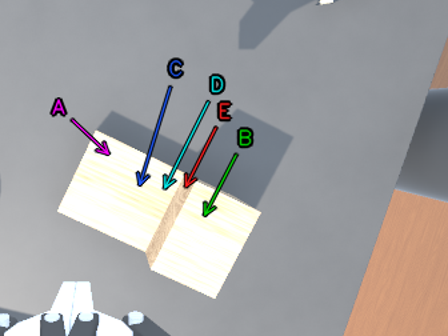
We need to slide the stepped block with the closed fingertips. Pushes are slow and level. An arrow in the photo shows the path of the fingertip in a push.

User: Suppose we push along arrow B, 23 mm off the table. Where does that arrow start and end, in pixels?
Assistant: From (236, 154) to (205, 214)

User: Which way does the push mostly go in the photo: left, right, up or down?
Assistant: down

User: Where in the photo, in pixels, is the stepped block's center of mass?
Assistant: (172, 217)

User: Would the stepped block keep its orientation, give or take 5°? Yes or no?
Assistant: No
